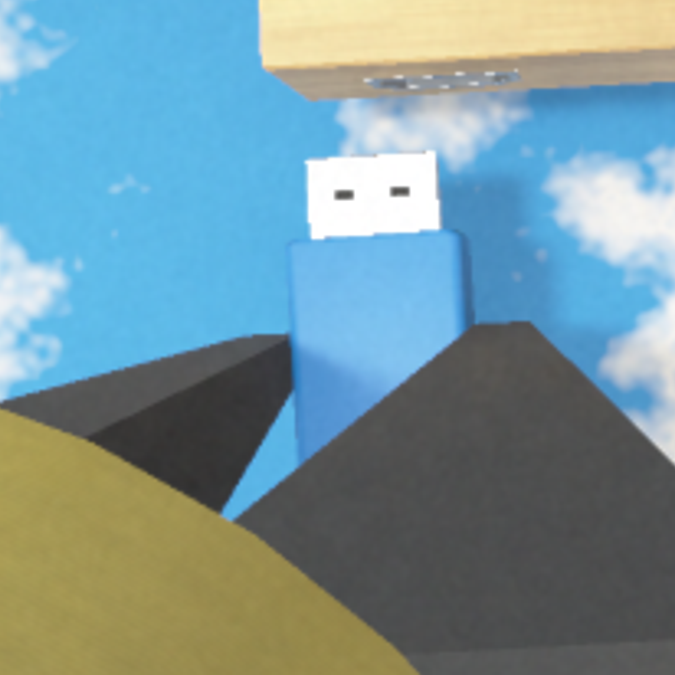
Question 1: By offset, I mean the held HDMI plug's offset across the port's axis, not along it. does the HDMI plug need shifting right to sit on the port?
yes
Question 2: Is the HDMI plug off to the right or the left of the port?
It's off to the left.
